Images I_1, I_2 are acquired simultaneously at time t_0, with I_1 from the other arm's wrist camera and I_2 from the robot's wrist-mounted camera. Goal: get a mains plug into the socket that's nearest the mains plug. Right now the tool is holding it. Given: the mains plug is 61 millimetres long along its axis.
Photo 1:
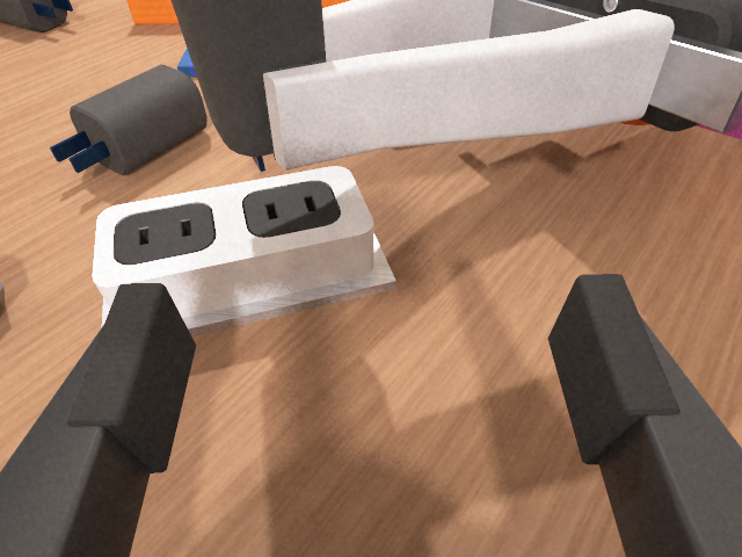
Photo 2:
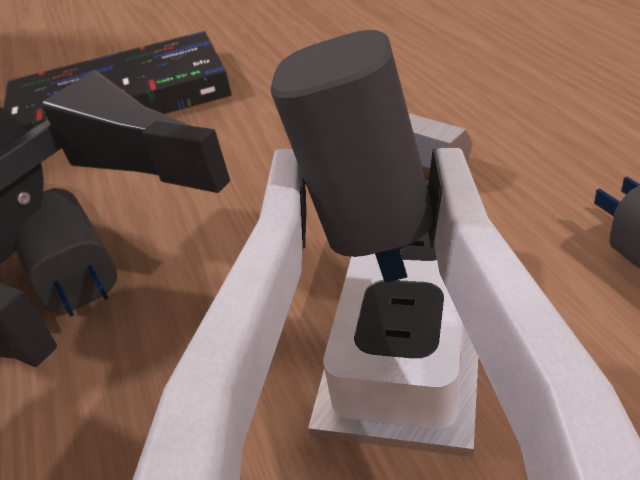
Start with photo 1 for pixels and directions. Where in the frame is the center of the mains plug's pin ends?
[279, 157]
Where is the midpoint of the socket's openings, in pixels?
[291, 207]
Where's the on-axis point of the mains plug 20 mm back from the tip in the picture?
[267, 101]
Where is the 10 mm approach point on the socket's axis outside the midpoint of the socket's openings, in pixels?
[287, 181]
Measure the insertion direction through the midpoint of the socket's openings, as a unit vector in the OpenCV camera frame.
[0.00, 0.66, 0.75]
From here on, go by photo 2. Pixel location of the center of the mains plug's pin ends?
[394, 264]
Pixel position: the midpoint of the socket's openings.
[399, 316]
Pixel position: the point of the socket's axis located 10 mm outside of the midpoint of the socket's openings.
[398, 292]
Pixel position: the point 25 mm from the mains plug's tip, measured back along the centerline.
[370, 190]
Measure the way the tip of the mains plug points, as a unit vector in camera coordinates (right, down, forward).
[0.31, 0.78, 0.54]
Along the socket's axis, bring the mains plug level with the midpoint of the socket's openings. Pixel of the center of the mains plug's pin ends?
[398, 313]
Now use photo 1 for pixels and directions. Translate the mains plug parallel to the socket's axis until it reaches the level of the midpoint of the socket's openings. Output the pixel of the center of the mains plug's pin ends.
[287, 209]
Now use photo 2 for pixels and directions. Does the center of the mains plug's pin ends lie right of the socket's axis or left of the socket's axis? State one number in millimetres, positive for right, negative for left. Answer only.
-0.4
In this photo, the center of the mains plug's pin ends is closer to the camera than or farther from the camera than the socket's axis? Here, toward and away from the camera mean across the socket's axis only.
farther
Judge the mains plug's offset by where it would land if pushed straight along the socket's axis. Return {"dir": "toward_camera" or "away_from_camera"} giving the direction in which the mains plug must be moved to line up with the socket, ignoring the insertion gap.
{"dir": "toward_camera"}
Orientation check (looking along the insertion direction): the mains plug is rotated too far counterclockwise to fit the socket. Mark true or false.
True
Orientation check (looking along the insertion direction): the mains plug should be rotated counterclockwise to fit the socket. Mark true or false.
False
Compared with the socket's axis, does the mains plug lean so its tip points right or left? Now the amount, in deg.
11° right
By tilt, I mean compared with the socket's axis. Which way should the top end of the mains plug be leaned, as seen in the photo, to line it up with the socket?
Right
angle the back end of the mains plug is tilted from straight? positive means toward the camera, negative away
-5°
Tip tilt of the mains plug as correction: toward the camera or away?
As correction, the tip should be tilted 5° away from the camera.
